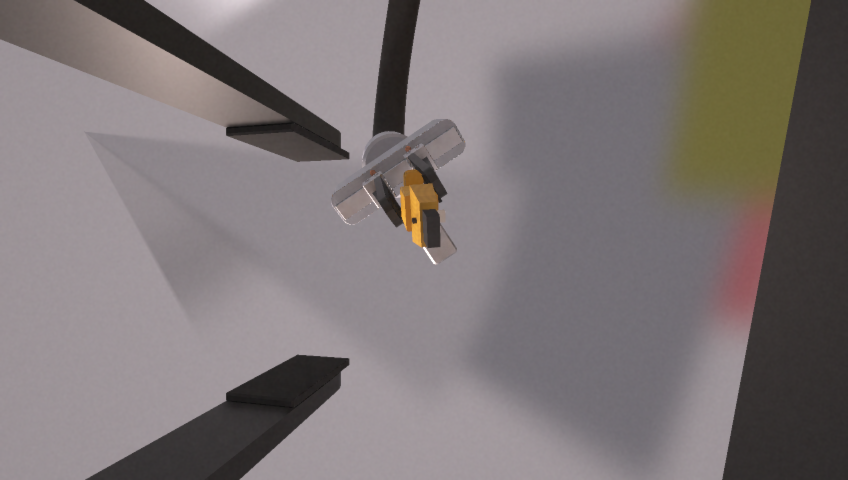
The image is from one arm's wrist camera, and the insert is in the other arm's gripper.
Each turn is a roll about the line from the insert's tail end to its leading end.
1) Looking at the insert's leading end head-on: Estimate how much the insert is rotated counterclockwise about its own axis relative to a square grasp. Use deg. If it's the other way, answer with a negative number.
-30
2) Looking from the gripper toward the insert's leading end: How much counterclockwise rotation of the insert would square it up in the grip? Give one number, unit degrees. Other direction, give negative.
-30
